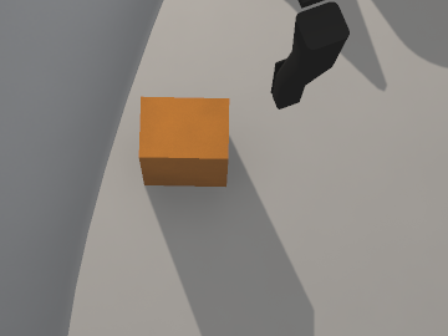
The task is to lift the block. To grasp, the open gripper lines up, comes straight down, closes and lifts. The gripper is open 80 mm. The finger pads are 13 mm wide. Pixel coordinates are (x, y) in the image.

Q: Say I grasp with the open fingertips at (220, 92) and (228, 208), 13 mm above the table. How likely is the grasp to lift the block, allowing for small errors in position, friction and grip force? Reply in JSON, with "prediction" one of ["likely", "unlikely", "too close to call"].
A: {"prediction": "likely"}
